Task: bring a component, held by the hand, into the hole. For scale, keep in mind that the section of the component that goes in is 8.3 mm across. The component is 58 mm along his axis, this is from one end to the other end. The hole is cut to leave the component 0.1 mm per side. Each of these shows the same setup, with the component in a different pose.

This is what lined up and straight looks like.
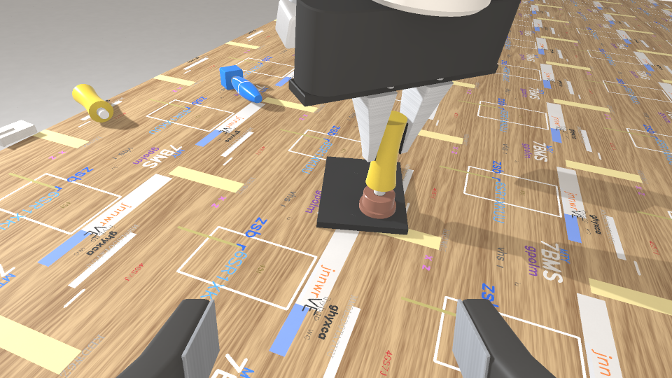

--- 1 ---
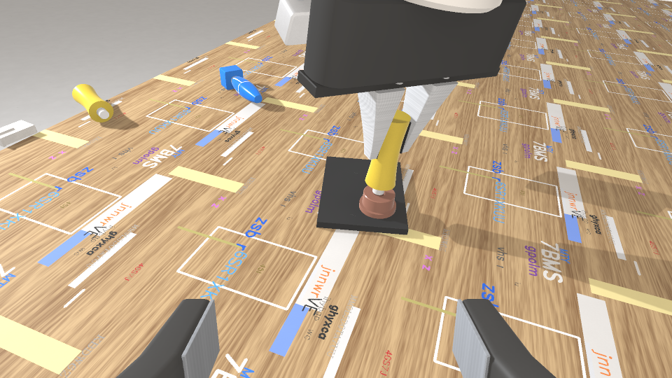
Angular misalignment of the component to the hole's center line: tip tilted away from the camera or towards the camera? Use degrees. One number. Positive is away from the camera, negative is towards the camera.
-2

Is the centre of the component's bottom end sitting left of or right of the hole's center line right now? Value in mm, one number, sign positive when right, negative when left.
-0.9

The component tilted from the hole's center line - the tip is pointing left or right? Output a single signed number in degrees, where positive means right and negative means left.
-3

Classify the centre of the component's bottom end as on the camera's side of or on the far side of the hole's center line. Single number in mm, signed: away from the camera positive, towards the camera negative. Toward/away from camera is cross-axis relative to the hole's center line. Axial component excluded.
-1.5

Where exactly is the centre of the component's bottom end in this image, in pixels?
(378, 191)

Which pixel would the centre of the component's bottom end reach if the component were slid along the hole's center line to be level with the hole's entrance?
(377, 193)

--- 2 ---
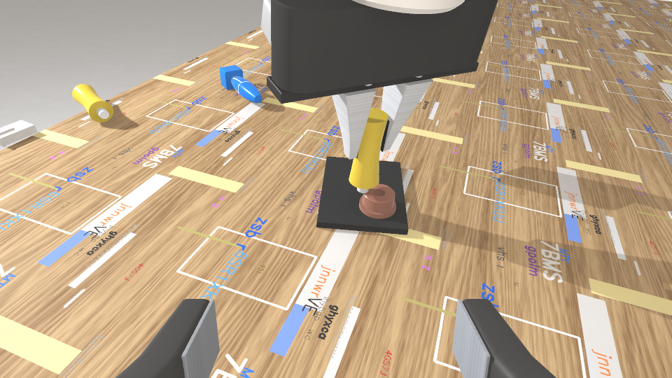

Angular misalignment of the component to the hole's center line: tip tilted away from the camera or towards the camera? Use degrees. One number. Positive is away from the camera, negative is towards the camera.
0

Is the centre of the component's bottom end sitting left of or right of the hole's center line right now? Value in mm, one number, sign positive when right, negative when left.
-11.9

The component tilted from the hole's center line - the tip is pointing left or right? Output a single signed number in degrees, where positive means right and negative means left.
0

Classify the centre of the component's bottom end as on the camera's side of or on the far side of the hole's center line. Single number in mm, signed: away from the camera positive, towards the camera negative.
0.4

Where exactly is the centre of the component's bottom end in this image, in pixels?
(362, 189)

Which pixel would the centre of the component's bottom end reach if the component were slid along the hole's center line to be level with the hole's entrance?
(362, 190)

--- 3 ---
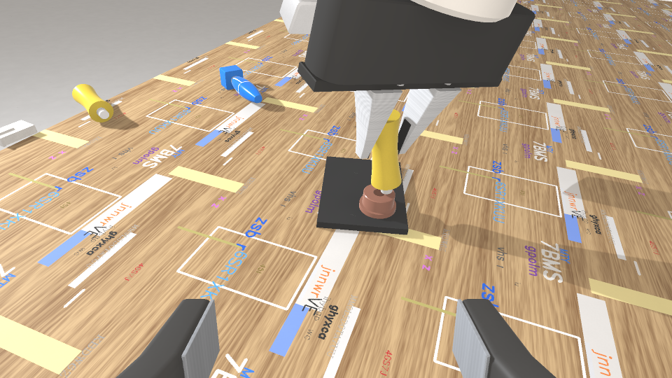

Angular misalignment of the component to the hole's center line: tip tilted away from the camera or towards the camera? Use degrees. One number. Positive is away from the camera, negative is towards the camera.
2

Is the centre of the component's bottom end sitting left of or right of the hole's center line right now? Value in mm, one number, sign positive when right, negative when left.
4.8

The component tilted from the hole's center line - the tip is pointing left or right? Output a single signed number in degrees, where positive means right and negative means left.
9

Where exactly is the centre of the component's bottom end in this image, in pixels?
(386, 190)

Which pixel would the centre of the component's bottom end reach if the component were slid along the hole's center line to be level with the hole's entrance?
(386, 193)

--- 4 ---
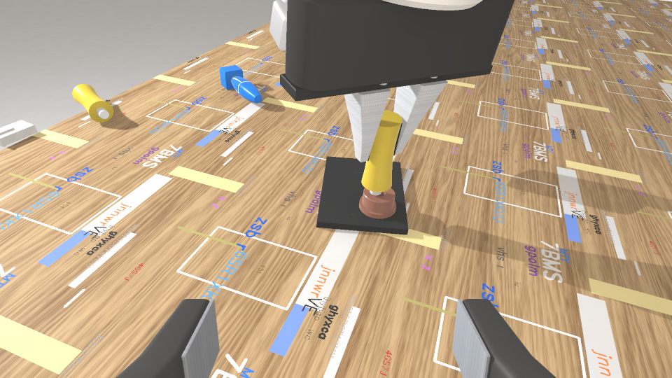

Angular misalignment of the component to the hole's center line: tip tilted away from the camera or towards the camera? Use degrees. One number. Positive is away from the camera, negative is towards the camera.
3

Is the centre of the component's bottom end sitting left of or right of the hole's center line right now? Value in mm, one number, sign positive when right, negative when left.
-2.7

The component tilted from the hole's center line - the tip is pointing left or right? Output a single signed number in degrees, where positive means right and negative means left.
1

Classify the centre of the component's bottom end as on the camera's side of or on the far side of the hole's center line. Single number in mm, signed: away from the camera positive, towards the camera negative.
-2.2

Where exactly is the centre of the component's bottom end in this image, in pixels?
(375, 191)

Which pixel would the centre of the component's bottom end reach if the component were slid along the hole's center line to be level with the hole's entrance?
(375, 193)

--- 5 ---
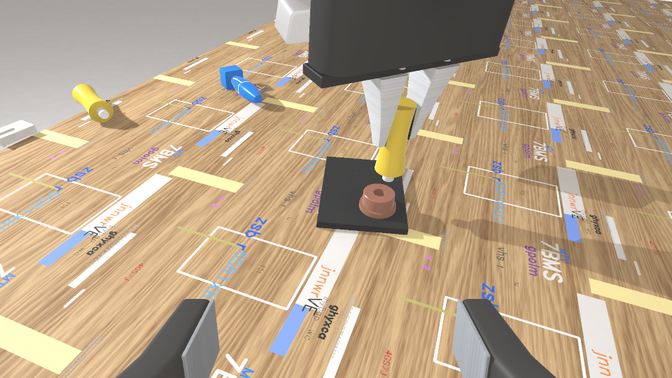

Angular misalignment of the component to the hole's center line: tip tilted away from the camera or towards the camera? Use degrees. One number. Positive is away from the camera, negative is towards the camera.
0

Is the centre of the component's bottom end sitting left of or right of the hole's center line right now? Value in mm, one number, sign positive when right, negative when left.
4.5

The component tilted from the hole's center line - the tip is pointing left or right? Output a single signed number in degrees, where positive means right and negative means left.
0

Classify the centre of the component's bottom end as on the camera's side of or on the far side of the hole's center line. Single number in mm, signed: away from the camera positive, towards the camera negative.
9.3

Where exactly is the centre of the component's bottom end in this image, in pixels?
(388, 178)

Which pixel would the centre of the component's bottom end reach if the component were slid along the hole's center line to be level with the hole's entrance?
(386, 186)

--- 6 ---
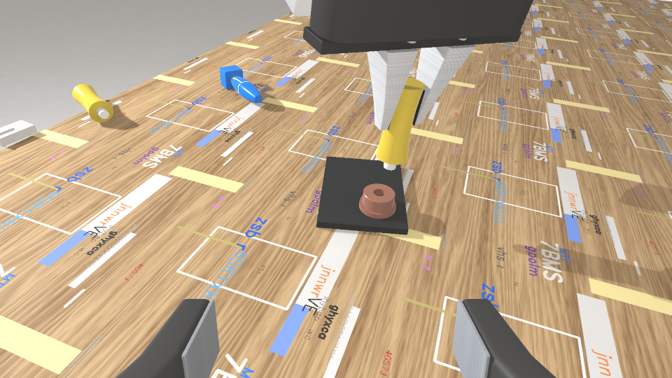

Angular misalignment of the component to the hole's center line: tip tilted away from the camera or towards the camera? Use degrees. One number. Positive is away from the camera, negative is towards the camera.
-2

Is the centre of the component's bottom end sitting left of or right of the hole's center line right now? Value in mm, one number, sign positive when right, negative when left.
4.2

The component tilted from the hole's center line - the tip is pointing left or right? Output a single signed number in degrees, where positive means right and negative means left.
-2

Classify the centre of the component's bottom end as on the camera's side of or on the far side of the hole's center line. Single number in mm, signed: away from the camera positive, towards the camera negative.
-2.1

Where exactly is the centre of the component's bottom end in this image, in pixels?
(389, 167)

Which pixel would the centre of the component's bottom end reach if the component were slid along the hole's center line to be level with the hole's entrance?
(385, 195)

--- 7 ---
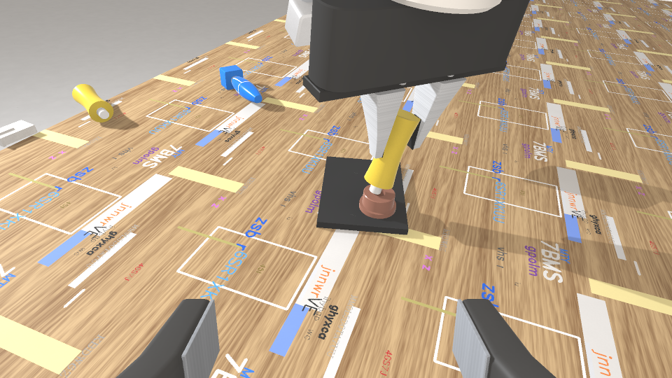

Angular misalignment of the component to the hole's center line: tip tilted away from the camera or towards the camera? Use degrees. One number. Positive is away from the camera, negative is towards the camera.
-10

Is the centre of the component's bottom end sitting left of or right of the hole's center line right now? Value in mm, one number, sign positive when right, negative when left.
-3.3

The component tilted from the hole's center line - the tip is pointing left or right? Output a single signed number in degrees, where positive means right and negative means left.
-12

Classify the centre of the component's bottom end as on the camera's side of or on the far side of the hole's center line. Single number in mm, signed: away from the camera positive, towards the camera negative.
-1.8

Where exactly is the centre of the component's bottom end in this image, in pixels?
(374, 191)

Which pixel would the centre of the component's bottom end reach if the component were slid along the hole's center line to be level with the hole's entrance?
(374, 193)
